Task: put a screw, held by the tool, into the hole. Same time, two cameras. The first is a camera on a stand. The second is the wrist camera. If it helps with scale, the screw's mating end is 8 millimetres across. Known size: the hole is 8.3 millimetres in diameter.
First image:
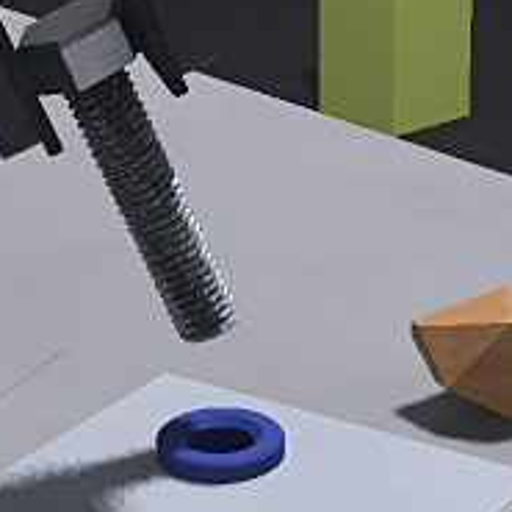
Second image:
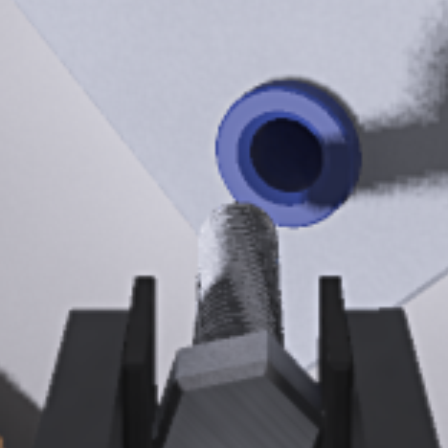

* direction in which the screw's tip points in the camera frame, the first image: [0.34, 0.82, 0.47]
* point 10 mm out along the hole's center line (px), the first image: (218, 358)
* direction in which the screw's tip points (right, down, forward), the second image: [-0.03, -0.25, 0.97]

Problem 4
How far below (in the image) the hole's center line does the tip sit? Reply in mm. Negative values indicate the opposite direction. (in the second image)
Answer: +4.2

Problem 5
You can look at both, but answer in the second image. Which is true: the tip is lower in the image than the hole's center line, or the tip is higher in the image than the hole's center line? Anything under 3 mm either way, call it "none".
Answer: lower
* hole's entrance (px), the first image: (220, 433)
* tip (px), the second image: (238, 237)
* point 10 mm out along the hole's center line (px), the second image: (248, 189)
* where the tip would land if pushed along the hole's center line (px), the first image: (212, 419)

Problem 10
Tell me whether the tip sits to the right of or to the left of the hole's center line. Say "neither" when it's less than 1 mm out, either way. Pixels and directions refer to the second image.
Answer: neither

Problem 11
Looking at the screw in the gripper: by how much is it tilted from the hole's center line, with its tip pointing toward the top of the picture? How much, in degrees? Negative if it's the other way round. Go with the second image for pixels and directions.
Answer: +0.9
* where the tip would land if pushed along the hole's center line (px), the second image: (282, 195)
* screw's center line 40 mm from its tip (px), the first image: (70, 30)
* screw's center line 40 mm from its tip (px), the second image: (238, 438)
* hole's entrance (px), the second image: (282, 158)
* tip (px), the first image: (210, 326)
